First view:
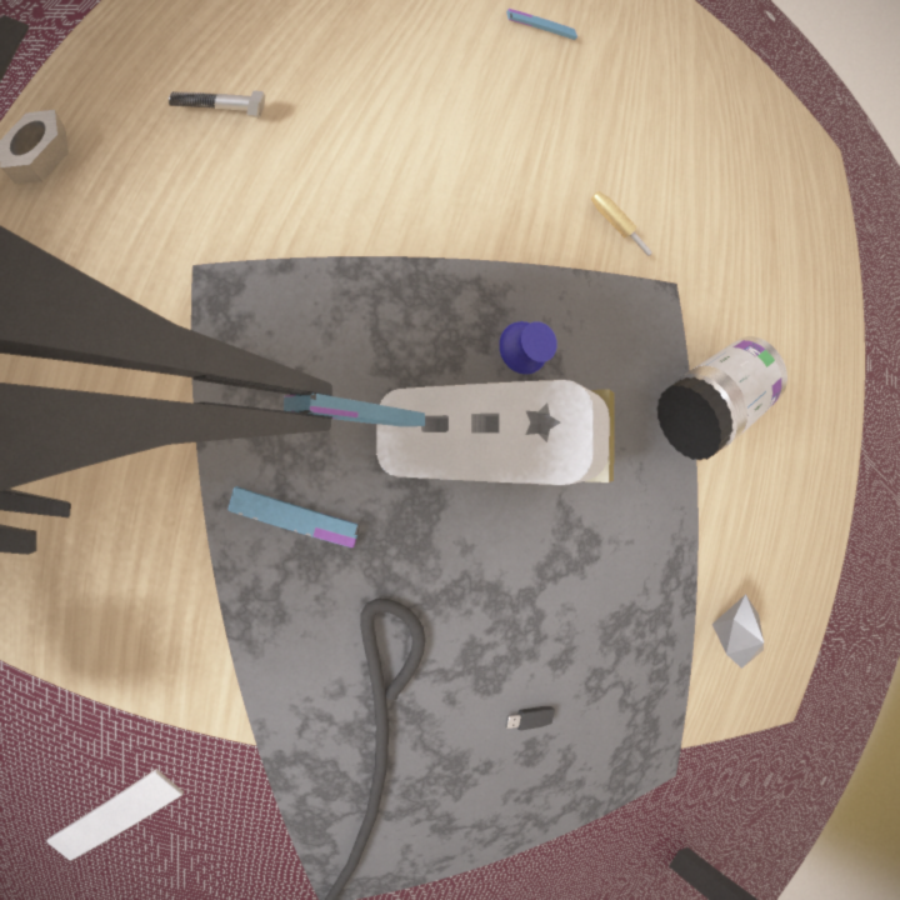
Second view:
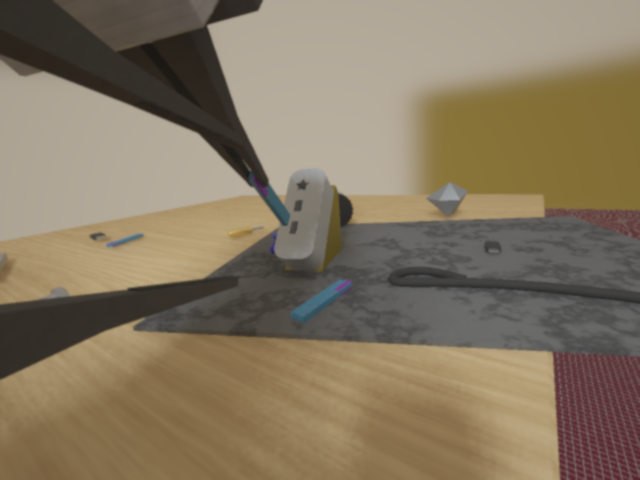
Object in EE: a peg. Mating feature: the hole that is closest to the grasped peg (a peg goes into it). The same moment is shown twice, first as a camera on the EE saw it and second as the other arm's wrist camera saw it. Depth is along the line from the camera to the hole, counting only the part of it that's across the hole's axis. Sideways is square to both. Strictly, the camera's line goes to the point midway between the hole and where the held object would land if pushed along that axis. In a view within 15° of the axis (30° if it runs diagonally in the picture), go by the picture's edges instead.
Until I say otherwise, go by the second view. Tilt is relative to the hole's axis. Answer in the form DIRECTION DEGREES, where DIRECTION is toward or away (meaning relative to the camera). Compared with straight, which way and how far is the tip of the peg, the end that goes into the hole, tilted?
toward 3
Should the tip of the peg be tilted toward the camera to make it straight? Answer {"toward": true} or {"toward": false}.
{"toward": false}
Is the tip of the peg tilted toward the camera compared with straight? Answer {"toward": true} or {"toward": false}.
{"toward": true}
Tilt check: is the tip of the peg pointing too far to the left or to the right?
left
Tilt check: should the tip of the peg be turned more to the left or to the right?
right
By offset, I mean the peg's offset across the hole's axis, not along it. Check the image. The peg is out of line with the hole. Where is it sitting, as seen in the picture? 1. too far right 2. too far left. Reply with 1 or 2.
2
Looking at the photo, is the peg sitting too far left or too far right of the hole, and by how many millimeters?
Too far left, 0.9 mm
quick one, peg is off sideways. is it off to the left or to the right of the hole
to the left
